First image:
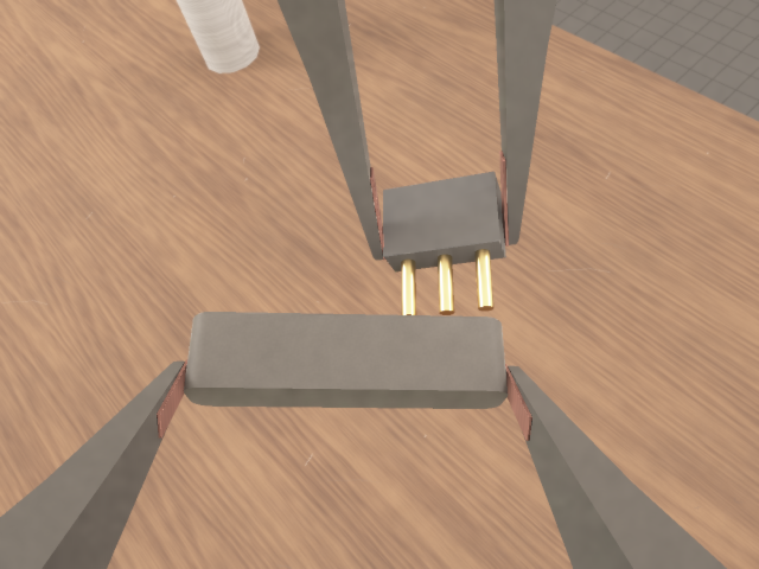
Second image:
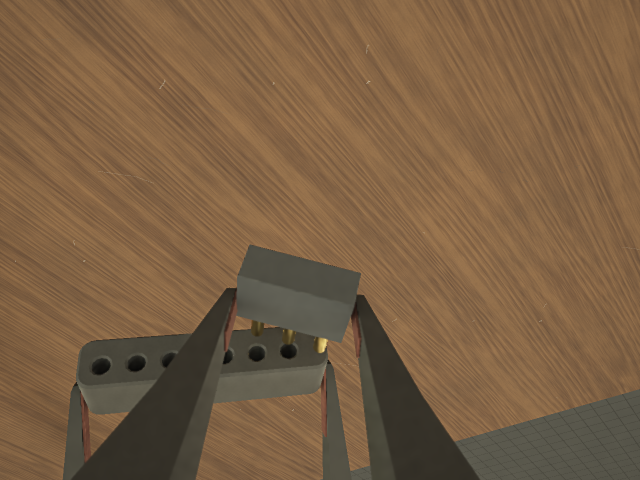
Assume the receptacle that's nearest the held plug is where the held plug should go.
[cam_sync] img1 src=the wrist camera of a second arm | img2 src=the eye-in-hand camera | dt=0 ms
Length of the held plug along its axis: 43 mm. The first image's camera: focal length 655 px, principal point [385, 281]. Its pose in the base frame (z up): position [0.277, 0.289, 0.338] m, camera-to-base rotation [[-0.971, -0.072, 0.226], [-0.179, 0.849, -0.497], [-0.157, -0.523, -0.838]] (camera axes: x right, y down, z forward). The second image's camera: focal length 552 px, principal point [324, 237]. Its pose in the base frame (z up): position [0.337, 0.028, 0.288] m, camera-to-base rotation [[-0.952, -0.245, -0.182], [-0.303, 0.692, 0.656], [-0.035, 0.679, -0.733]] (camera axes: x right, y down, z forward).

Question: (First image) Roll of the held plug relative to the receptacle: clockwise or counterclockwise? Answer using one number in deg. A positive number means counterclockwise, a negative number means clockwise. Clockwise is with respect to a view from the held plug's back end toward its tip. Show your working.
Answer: Across its tip, its midline runs from [402, 317] to [493, 307]
Matched to the receptacle, that would run from [400, 311] to [492, 313]
So it's rolled about 21° clockwise
Answer: -21

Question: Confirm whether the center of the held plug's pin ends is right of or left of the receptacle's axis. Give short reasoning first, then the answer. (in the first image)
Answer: Tip at [446, 312], receptacle at [410, 324]
Gap along the axis ≈ 5.0 mm
Pushed straight in, it lands at [447, 327]
Its miss has a component of 37.5 px right
Scale that way ≈ 3.33 px/mm
Offset = 37.5 / 3.33 = 11.3 mm
Answer: right

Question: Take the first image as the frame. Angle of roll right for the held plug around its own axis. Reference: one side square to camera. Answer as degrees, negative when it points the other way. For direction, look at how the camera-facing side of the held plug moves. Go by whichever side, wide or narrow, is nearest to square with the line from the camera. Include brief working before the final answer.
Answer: Across its tip, its midline runs from [402, 317] to [493, 307]
Square to the camera, that would run from [400, 314] to [493, 311]
So it's rolled about 12° left
Answer: -12

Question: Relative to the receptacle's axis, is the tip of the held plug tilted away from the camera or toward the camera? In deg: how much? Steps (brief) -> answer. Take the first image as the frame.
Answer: Tip at [446, 312]
30 mm back along its center line: [443, 225]
If it were straight, that would be at [442, 228]
The difference has a component of 2.2 px toward the camera
At about 1.57 px/mm, that's 2.2 / 1.57 = 1.4 mm
Its back end leans asin(1.4 / 30) = 3° that way, so its tip points away from the camera
Answer: away, 3°

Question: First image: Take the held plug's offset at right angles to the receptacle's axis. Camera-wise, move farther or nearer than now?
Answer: Nearer

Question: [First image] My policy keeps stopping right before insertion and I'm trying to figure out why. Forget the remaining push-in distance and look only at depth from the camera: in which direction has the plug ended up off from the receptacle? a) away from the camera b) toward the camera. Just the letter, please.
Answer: a

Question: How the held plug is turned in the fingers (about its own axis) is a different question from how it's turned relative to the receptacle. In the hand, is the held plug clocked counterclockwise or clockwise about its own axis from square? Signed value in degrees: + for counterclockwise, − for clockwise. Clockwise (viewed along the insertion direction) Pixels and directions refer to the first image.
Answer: -11
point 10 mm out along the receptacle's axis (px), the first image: [409, 294]
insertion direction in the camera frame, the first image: [0.00, 0.90, -0.44]
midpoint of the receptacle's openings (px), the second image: [256, 352]
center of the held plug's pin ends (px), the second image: [288, 338]
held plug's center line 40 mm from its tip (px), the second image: [299, 280]
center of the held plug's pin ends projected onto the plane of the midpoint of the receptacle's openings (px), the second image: [287, 345]
